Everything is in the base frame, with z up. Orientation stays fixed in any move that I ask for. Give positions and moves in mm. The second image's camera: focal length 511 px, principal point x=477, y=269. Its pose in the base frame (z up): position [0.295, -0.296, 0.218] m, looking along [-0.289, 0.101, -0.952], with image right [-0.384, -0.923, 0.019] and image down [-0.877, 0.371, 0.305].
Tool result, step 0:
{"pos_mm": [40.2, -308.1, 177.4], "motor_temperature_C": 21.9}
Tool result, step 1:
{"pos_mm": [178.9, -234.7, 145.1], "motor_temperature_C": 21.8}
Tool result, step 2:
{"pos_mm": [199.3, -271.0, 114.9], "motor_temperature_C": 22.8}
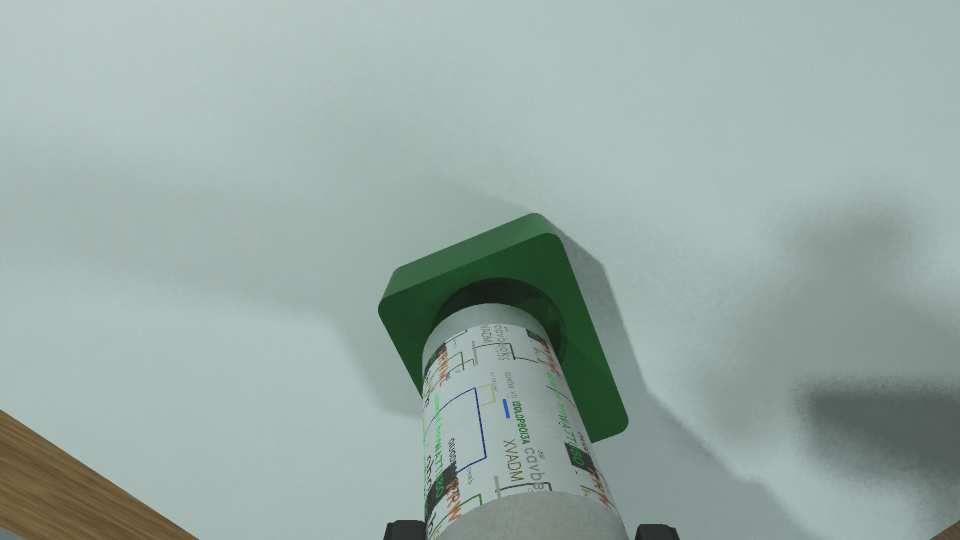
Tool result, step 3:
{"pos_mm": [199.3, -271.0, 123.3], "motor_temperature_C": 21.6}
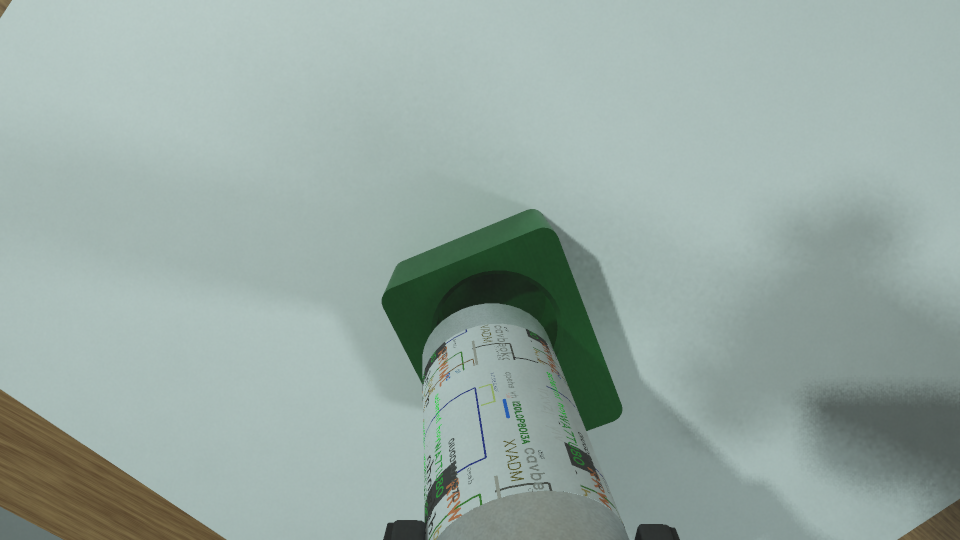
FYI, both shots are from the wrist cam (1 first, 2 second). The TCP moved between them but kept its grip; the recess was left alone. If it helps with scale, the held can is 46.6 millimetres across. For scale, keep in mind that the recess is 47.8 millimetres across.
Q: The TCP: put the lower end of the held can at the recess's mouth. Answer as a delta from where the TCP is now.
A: [-0.3, -5.0, -15.4]
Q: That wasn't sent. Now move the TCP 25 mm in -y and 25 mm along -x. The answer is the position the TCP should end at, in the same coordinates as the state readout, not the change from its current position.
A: [174.3, -296.0, 123.3]
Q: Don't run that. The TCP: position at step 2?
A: [199.3, -271.0, 114.9]
